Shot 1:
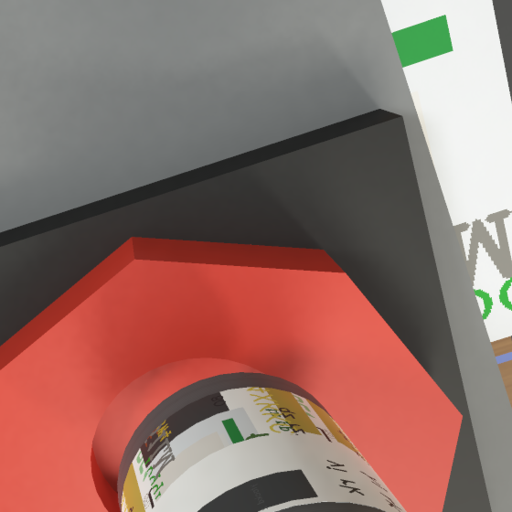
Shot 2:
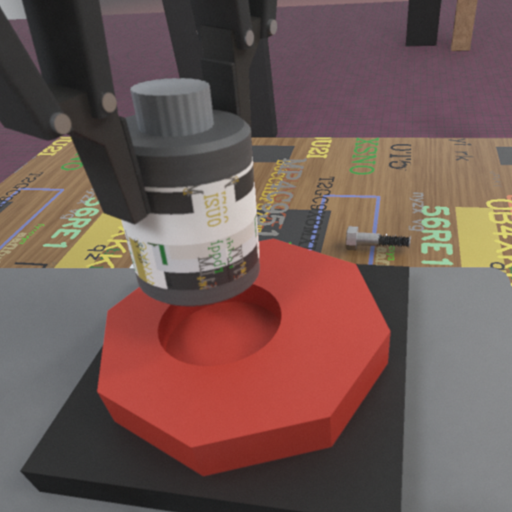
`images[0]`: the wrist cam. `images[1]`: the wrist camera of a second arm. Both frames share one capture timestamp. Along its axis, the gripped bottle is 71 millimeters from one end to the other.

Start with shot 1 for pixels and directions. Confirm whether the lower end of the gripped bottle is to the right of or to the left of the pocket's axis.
right
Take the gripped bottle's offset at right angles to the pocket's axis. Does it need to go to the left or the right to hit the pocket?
left
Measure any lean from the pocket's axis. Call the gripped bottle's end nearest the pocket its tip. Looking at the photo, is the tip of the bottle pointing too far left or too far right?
It's pointing too far left.
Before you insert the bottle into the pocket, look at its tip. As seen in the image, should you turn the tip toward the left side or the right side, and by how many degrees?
The right side, 6.2 degrees
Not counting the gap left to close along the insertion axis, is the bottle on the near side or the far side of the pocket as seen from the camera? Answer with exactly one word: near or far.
near
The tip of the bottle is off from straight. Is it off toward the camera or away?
toward
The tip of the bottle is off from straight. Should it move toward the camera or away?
away
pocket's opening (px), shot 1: [200, 459]
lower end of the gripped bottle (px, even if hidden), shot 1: [229, 472]
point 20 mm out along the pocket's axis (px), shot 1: [211, 508]
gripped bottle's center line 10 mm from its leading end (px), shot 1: [242, 499]
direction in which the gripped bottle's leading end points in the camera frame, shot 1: [-0.14, -0.29, 0.95]
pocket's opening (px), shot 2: [219, 319]
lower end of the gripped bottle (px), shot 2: [200, 274]
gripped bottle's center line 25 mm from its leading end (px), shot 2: [191, 218]
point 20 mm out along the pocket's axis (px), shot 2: [210, 283]
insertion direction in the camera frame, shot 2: [0.07, 0.72, 0.69]
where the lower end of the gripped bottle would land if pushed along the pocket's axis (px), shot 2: [209, 309]
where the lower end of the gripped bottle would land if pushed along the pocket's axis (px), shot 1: [217, 428]
